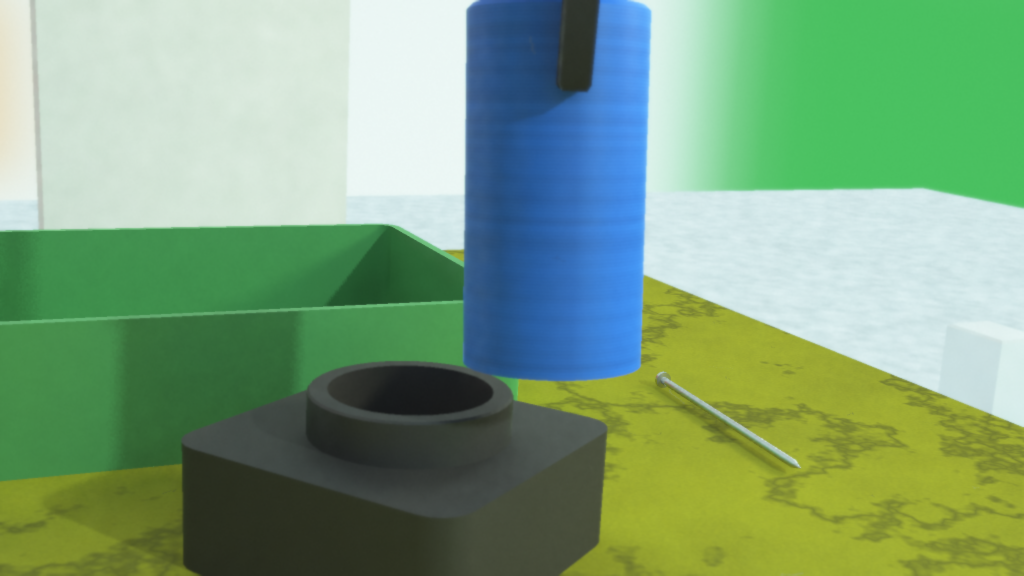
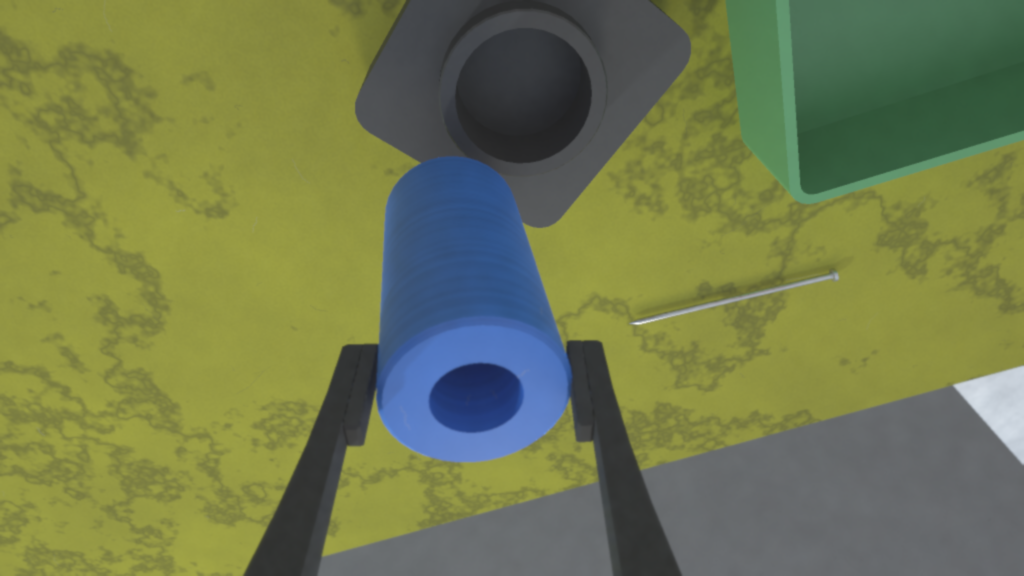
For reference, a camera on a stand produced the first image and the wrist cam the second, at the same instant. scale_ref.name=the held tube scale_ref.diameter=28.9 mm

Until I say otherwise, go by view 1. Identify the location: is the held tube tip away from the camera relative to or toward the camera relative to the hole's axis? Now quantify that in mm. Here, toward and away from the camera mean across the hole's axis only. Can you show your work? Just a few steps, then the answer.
View 1: tip at [551, 362], hole at [410, 388]
View 2: tip at [451, 218], hole at [523, 99]
Let g be the gap along the axis, d the offset away from view 1's camera, and s the offset to the right in view 1
s ≈ 23.6 mm
In view 1 it looks 5.0 mm out along the axis: 0.95 g + 0.3 d - 0.02 s = 5.0
In view 2 it looks -21.0 mm across the axis (right is positive): 0.96 d - 0.29 s = -21.0
Solving: g = 10.4 mm, d = -14.7 mm
Final answer: 14.7 mm toward
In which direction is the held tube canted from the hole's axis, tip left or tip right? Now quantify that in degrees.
2° right
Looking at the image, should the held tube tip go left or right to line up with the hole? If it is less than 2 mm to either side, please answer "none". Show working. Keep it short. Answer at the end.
Tip at [551, 362], hole at [410, 388]
Gap along the axis ≈ 10.3 mm
Pushed straight in, it lands at [547, 422]
Its miss has a component of 138.3 px right
Scale that way ≈ 5.85 px/mm
Offset = 138.3 / 5.85 = 23.6 mm
Final answer: left
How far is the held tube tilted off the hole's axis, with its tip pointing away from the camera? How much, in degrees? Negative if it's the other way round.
-5
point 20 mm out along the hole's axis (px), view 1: [414, 278]
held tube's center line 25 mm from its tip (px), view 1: [554, 208]
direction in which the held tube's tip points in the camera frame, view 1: [-0.02, 0.99, 0.15]
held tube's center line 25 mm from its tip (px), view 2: [460, 280]
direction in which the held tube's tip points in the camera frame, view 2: [-0.14, -0.56, 0.82]
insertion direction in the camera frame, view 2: [-0.06, -0.59, 0.81]
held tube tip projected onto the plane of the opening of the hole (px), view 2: [452, 196]
